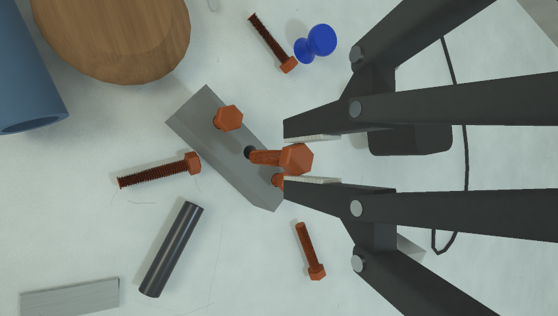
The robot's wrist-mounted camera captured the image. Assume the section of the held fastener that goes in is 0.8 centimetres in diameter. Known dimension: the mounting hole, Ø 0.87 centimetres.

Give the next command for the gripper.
Move the held fastener 2.7 mm up in the image and 3.4 mm farther from the camera. Then push it straight in.
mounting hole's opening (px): (250, 152)
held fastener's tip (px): (255, 156)
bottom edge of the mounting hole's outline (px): (250, 159)
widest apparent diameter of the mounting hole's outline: 15 px
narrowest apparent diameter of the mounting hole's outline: 13 px
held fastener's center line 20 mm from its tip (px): (272, 157)
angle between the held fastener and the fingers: 2°
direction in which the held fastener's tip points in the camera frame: [-0.49, -0.03, 0.87]
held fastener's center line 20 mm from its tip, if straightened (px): (272, 156)
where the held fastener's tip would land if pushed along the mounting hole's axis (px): (245, 157)
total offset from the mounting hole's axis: 4.4 mm
